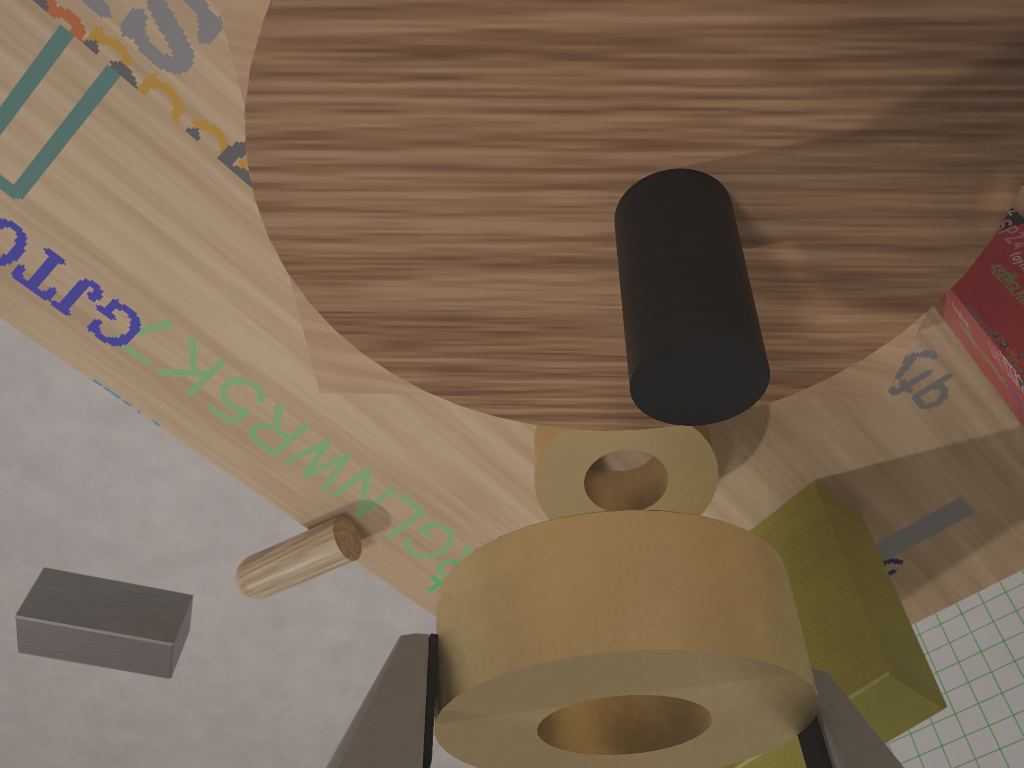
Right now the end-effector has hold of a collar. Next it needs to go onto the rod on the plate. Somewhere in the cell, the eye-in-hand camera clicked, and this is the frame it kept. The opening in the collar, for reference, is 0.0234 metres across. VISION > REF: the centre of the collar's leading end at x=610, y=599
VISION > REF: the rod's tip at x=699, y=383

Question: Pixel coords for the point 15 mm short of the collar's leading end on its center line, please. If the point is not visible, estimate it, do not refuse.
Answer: x=621, y=701
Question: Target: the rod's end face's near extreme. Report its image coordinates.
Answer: x=697, y=337
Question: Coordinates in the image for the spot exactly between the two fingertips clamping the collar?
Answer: x=616, y=658
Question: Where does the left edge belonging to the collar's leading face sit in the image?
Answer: x=441, y=618
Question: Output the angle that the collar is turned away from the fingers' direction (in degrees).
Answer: 11 degrees
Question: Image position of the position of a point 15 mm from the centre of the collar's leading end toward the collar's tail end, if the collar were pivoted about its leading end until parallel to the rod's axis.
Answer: x=616, y=701
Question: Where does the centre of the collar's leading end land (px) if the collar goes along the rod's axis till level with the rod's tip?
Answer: x=599, y=433
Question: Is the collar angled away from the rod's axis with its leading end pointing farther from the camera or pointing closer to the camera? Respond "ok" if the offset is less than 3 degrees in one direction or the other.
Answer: ok
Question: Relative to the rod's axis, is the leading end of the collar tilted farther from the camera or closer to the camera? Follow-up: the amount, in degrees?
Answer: Closer, 1 degree
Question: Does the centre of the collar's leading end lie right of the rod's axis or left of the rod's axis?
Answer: Left
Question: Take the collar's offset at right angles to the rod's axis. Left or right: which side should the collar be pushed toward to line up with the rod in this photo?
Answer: right
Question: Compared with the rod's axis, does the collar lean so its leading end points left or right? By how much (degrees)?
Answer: Left, 2 degrees
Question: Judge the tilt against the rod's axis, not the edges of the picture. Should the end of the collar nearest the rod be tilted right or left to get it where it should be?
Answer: right
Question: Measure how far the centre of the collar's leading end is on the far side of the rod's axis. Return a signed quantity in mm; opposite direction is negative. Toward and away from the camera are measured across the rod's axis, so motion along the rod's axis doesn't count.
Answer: 10.3
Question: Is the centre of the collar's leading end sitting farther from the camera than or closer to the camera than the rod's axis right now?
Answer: Farther
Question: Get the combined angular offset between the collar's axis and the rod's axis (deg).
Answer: 3 degrees
